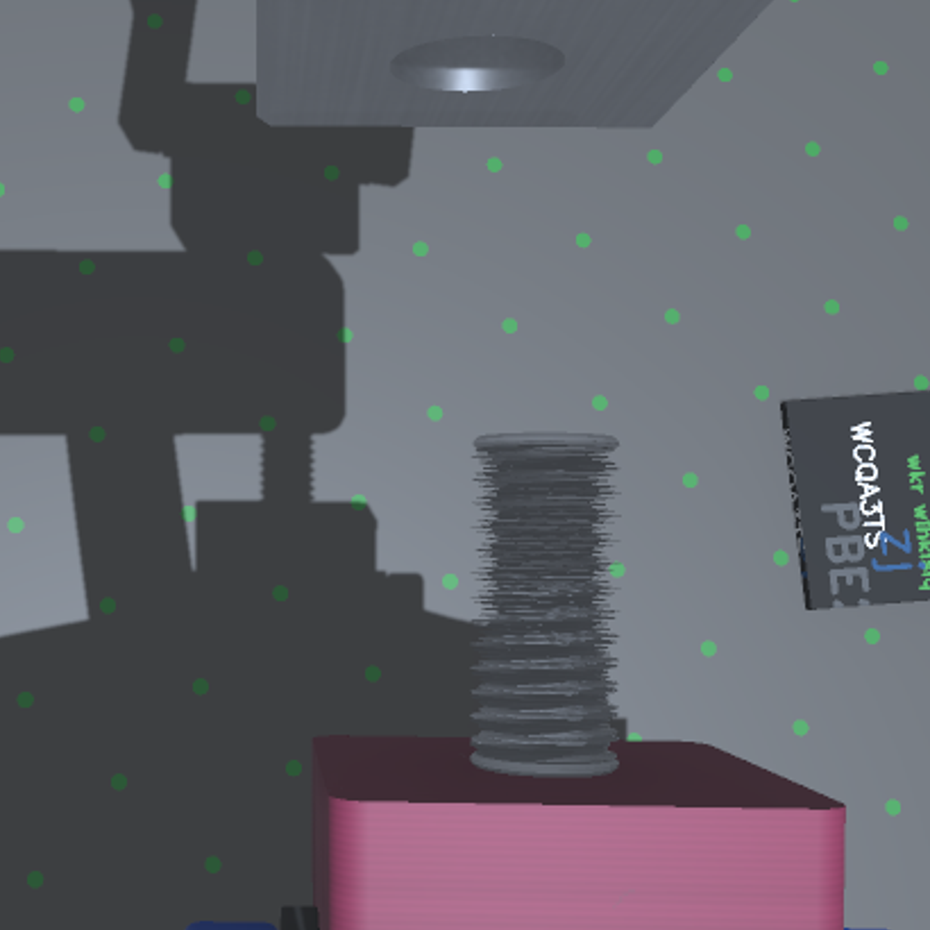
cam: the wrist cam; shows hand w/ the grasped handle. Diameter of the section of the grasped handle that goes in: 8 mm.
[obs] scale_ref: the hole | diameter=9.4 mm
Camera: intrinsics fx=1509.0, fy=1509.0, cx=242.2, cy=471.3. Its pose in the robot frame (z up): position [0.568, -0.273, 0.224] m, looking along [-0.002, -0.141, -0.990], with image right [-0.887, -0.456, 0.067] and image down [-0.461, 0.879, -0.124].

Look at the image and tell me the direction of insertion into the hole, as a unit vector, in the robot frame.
[0.45, -0.89, 0.08]

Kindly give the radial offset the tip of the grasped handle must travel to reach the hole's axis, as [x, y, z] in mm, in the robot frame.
[3.5, 1.8, 0.8]

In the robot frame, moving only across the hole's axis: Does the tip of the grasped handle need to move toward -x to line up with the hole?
no

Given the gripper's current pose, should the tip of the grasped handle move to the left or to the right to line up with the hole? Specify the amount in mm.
left, 3.6 mm

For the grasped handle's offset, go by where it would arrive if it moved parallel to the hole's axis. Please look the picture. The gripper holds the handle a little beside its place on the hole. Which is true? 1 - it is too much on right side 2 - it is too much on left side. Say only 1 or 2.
1
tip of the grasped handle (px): (545, 437)
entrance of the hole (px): (476, 65)
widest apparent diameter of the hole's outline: 177 px
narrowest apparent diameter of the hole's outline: 55 px
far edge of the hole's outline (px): (478, 91)
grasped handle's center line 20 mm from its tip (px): (543, 813)
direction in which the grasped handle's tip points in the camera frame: [0.02, -1.00, 0.05]

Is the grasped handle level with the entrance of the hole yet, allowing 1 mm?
no
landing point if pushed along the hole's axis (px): (544, 71)
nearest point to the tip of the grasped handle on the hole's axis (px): (476, 435)
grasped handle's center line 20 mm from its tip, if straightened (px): (545, 813)
